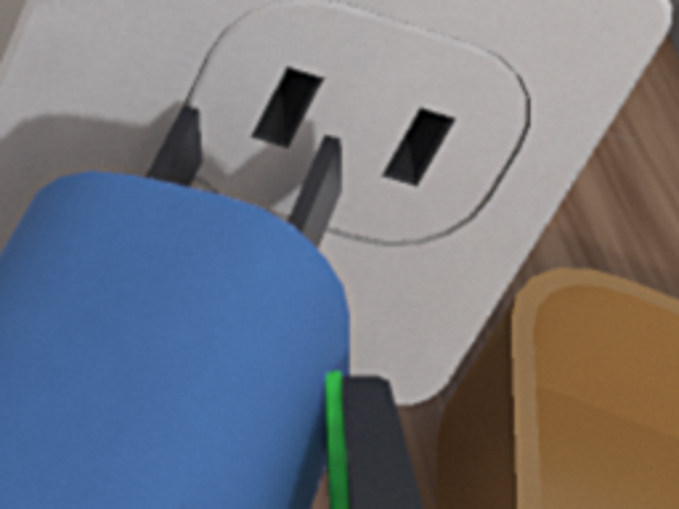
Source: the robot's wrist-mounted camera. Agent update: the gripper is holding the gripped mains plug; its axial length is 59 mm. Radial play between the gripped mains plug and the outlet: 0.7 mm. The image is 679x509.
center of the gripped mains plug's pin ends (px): (263,145)
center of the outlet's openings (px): (353,127)
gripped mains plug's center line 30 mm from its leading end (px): (136,418)
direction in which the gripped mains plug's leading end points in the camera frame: [0.33, -0.56, 0.76]
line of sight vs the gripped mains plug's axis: 47°
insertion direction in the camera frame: [-0.02, -0.51, 0.86]
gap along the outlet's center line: 4.0 mm
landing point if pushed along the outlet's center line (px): (261,116)
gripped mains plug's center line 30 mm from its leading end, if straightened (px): (280,411)

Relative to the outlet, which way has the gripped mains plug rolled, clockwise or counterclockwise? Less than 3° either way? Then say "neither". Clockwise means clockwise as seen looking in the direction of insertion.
counterclockwise

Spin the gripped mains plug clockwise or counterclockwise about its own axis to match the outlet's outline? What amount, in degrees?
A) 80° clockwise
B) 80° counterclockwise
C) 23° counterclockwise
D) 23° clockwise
D

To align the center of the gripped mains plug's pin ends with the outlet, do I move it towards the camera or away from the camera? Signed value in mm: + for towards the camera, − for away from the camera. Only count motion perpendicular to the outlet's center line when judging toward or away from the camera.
-2.2

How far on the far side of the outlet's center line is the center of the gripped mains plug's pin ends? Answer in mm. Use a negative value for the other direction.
-2.2

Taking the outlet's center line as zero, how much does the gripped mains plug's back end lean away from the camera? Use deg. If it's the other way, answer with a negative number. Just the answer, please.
+3

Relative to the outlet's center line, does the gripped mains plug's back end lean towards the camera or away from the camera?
away

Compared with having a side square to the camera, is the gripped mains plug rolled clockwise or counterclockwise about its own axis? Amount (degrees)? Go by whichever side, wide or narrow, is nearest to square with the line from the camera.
counterclockwise, 19°

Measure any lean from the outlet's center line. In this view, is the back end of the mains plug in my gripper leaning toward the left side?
Yes
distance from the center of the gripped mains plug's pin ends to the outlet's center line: 8.3 mm
